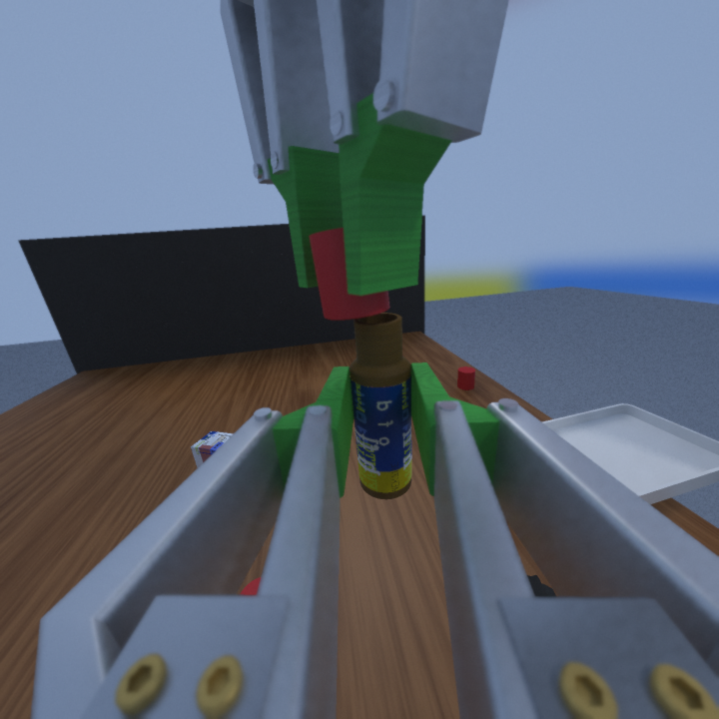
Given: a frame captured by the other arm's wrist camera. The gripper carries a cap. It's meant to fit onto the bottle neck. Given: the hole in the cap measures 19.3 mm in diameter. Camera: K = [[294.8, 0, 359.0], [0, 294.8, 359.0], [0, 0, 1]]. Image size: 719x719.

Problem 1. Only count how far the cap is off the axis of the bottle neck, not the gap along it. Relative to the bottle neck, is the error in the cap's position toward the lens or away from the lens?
Toward the lens
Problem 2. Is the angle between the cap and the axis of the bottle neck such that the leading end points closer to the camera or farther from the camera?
Closer
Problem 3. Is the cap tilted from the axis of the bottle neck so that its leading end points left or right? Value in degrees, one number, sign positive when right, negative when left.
4
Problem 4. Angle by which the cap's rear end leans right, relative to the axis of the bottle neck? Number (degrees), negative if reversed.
-4
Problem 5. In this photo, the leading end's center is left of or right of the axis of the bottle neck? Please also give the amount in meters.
Left, 0.007 m
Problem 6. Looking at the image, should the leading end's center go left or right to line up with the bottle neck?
Right
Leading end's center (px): x=356, y=312
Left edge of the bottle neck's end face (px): x=353, y=319
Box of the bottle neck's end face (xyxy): [353, 312, 401, 324]
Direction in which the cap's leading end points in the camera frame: [0.14, 0.93, 0.33]
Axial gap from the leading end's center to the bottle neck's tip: 0.004 m
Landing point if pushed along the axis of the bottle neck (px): x=357, y=323
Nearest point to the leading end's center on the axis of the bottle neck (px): x=377, y=307
